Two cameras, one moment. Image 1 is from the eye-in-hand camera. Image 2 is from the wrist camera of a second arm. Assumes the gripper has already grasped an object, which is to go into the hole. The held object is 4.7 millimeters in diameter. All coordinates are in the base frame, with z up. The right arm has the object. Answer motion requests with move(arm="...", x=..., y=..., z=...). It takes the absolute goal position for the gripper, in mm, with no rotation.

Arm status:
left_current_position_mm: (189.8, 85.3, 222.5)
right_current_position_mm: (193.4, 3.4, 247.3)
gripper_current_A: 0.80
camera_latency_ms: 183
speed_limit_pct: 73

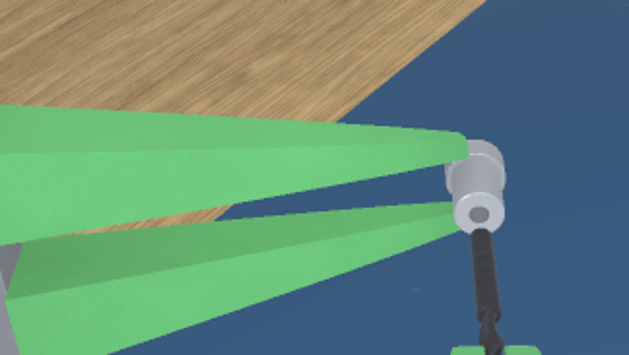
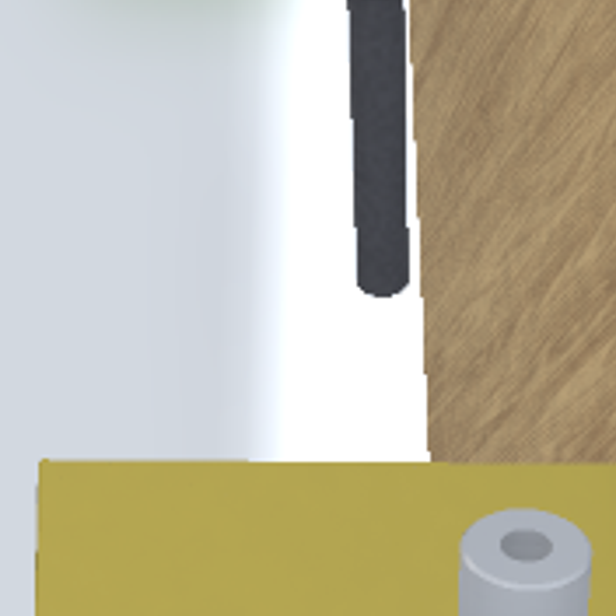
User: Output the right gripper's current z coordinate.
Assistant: 247.3
